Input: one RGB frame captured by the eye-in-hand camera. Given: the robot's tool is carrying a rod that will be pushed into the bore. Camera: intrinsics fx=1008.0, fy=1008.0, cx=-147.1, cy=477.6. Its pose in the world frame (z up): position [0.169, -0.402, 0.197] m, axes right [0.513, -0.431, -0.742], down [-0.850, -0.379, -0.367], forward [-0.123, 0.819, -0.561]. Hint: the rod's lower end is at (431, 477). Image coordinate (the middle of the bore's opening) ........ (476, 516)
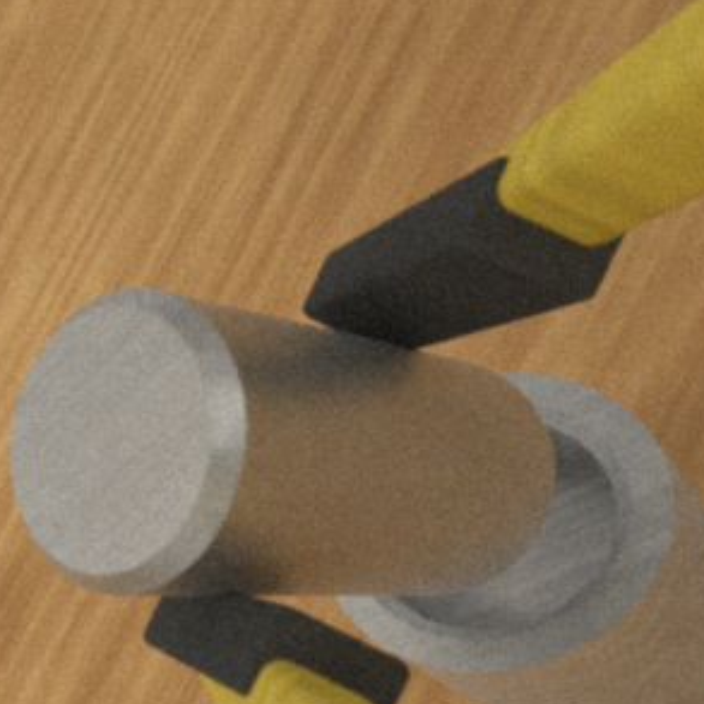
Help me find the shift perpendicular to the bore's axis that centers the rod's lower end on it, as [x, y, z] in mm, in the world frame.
[0.0, 0.0, 0.0]
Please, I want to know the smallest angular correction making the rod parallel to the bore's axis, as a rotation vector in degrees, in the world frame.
[-3, 19, 0]
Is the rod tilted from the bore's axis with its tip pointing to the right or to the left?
right
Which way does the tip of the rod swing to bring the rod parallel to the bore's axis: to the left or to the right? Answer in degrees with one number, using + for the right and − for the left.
-12.4
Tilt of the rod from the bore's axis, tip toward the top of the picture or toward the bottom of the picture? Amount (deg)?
up, 13.8°
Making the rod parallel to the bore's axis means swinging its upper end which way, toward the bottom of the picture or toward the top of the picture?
up
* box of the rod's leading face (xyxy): [336, 376, 543, 579]
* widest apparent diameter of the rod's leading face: 210 px
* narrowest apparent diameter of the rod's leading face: 201 px
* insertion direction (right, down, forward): [0.74, 0.37, 0.56]
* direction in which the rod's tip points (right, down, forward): [0.85, 0.06, 0.53]
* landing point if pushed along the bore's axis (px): (476, 516)
